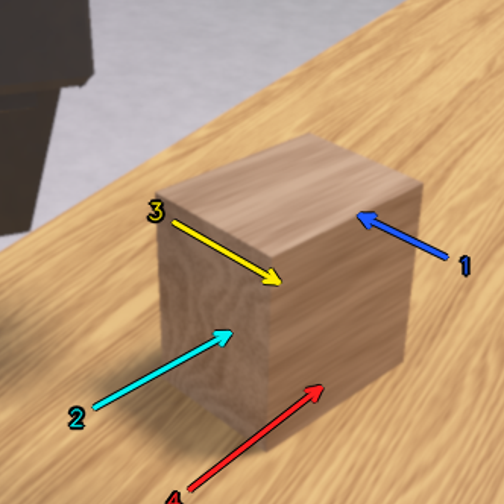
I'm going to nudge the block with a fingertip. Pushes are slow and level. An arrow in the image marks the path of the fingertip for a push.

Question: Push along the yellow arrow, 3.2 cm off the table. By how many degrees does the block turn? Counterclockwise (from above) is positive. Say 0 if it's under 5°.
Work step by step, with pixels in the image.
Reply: The push goes from (174, 222) to (278, 282).
In the image, it goes mostly right.
The center of mass is at (288, 283). Projected to the push's height, it's at (288, 302).
The push's line passes above the center of mass.
Pushing right, above the center of mass, turns it clockwise.
Answer: -23
